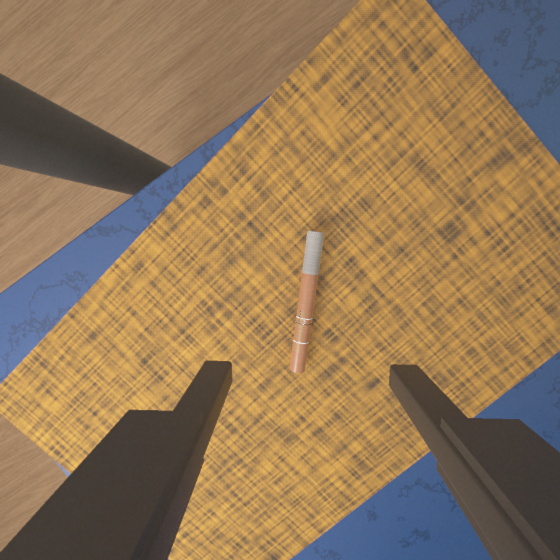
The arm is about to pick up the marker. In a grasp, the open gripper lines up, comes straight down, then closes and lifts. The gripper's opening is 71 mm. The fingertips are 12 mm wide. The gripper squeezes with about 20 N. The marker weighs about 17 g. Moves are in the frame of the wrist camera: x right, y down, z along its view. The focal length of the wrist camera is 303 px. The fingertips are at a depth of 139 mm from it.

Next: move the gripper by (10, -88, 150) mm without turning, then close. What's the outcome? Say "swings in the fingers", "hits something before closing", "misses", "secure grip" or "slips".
secure grip

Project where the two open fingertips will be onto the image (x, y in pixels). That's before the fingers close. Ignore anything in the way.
(267, 232) and (341, 233)

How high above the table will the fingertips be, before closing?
7 mm

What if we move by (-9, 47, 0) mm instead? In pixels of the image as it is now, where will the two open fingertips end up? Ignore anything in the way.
(214, 472) and (369, 477)

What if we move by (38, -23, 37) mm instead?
(307, 312) and (430, 314)

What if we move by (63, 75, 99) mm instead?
(332, 428) and (423, 430)

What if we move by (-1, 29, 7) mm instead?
(233, 426) and (380, 430)
